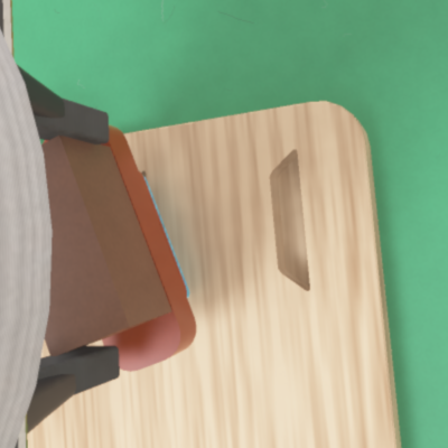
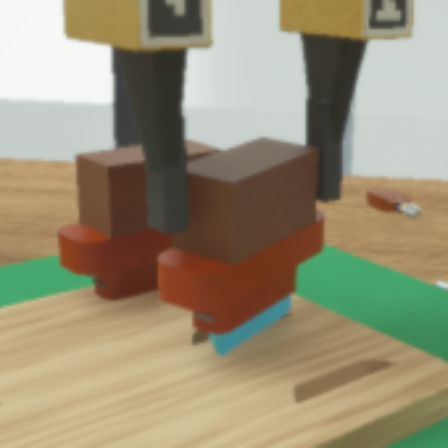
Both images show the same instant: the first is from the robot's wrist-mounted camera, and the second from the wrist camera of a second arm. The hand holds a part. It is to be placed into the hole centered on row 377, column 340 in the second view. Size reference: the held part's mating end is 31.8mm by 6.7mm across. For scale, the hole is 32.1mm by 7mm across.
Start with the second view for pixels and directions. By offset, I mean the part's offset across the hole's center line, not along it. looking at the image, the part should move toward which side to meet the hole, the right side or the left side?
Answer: the right side
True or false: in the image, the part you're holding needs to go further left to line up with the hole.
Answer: False
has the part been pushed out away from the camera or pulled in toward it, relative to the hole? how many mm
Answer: pushed out away from the camera, 24 mm
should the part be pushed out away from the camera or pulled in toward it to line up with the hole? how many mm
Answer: pulled in toward the camera, 24 mm
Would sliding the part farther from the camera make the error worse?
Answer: Yes
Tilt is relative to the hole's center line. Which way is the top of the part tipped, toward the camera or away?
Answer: toward
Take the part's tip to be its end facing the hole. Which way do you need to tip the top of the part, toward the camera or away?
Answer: away
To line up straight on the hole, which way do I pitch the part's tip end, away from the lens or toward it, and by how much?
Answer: Toward the lens, 3°
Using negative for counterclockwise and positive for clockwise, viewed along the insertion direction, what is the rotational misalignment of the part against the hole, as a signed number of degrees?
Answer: -17°
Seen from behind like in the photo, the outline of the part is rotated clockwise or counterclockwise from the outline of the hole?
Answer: counterclockwise
